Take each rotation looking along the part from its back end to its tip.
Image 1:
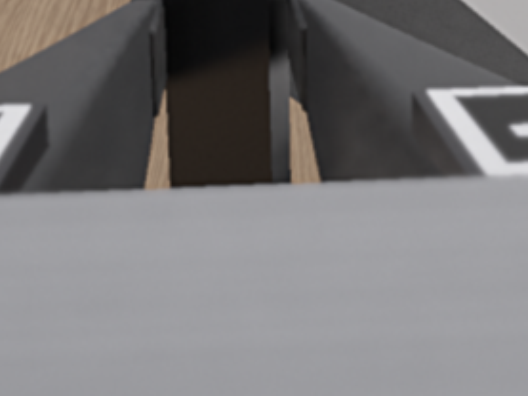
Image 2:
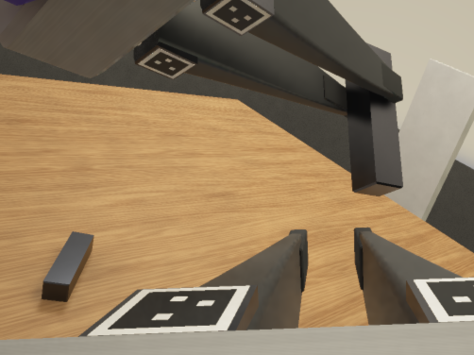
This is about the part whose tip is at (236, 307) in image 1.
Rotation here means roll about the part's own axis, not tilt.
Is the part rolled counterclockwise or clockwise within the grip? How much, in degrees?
clockwise, 14.1 degrees
